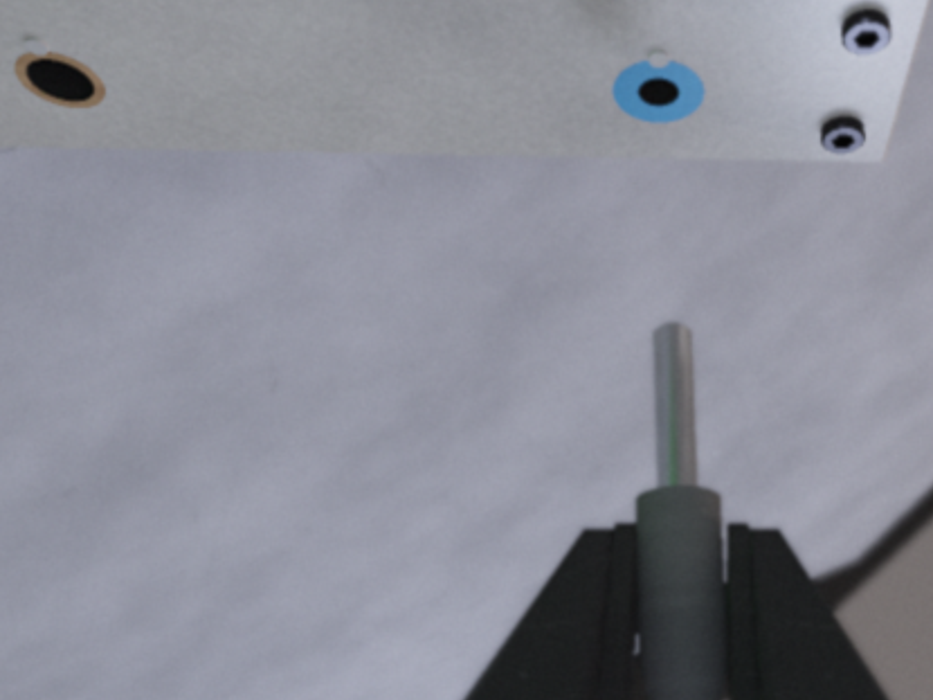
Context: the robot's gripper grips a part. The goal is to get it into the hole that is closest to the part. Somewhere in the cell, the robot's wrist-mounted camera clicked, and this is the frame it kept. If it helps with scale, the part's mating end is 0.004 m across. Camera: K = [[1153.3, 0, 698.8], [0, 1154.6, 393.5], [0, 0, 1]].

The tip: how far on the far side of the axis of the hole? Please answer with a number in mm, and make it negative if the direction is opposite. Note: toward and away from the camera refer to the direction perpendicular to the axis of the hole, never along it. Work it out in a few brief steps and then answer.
Tip at (671, 328), hole at (658, 92)
Gap along the axis ≈ 21.3 mm
Pushed straight in, it lands at (672, 158)
Its miss has a component of 66.1 px away from the camera
Scale that way ≈ 6.31 px/mm
Offset = 66.1 / 6.31 = 10.5 mm
So: 10.5
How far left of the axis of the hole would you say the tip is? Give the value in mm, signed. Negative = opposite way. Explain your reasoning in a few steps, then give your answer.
Tip at (671, 328), hole at (658, 92)
Gap along the axis ≈ 21.3 mm
Pushed straight in, it lands at (672, 158)
Its miss has a component of 14.0 px right
Scale that way ≈ 9.56 px/mm
Offset = 14.0 / 9.56 = 1.5 mm
So: -1.5
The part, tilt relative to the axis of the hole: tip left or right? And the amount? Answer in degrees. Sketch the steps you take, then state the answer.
Tip at (671, 328)
30 mm back along its center line: (682, 626)
If it were straight, that would be at (671, 621)
The difference has a component of 11.6 px right
At about 11.2 px/mm, that's 11.6 / 11.2 = 1.0 mm
Its tail end leans asin(1.0 / 30) = 2° that way, so its tip points left
So: Left, 2 degrees
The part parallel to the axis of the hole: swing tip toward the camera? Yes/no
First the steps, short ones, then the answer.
Tip at (671, 328)
30 mm back along its center line: (682, 626)
If it were straight, that would be at (671, 621)
The difference has a component of 5.6 px away from the camera
At about 3.09 px/mm, that's 5.6 / 3.09 = 1.8 mm
Its tail end leans asin(1.8 / 30) = 3° that way, so its tip points toward the camera
So: No
